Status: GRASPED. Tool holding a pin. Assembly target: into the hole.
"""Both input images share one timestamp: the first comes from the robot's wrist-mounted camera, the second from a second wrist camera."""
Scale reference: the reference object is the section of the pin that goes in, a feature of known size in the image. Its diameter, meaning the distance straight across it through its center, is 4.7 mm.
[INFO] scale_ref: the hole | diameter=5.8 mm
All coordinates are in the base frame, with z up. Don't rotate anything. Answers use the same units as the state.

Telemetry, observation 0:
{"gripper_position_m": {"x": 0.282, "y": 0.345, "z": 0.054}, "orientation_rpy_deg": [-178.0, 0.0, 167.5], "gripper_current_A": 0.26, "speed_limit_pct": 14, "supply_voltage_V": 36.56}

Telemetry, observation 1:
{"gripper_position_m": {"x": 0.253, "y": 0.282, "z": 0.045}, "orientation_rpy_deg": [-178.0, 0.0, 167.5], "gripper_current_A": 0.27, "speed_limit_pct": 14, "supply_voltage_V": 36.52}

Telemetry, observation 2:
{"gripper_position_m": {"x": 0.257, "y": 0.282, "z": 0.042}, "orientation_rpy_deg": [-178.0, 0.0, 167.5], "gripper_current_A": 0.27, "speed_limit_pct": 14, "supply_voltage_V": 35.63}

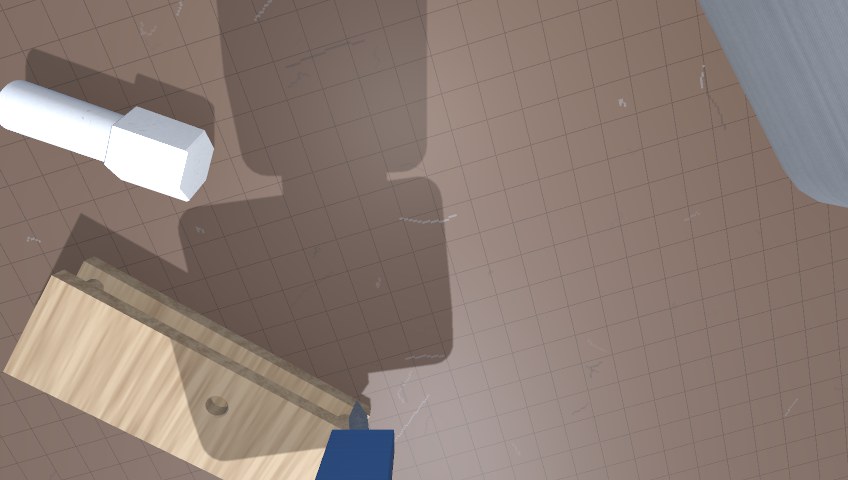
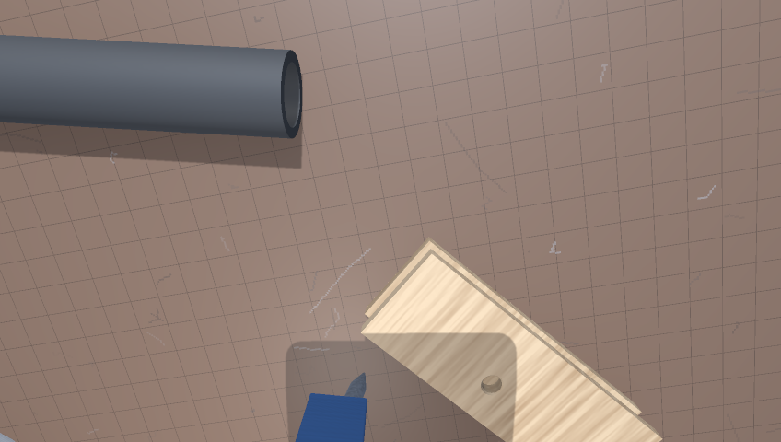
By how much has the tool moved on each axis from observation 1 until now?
{"x": 0.004, "y": 0.000, "z": -0.003}
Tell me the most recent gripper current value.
0.27 A
